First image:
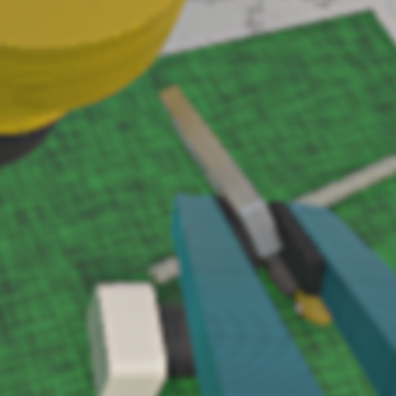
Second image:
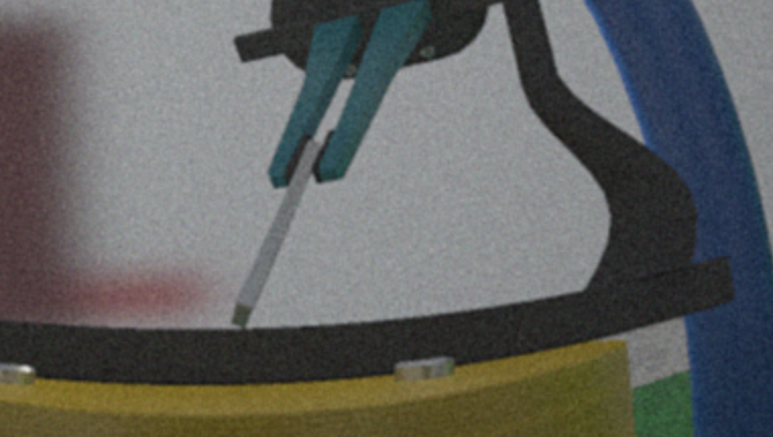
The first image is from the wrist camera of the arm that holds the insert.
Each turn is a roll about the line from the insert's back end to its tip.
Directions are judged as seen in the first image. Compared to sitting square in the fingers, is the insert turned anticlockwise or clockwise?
Anticlockwise
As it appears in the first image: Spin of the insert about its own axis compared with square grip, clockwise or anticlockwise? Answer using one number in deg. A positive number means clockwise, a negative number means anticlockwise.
-31
